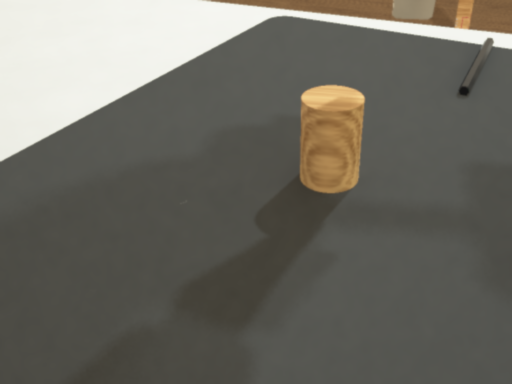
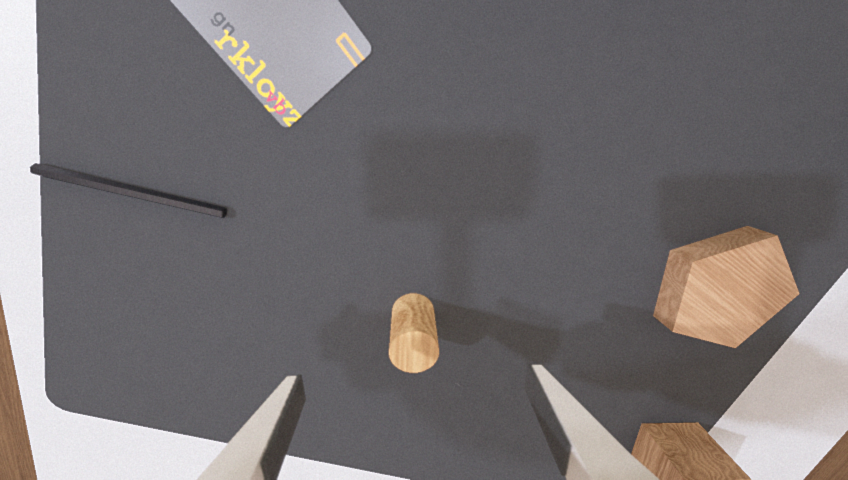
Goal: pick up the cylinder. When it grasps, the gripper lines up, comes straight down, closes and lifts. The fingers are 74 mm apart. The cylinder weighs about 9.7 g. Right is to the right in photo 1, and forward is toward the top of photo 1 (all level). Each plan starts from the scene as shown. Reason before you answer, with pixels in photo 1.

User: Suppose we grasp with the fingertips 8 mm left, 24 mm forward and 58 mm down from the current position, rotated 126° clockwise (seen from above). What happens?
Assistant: Open fingertips: (296, 86) and (437, 137)
Their height above the table: 21 mm
Way in: clear.
Between the pads: nothing. They close 7 mm to the side of it.
Answer: The fingers miss it, and close on air.

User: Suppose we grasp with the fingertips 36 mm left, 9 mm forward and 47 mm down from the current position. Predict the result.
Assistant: Open fingertips: (282, 149) and (307, 69)
Their height above the table: 32 mm
Way in: clear.
The fingers overlap it by 4 mm from their tips.
They meet a corner or a slope.
That's too steep for friction to hold.
Answer: It slips out as the fingers close.
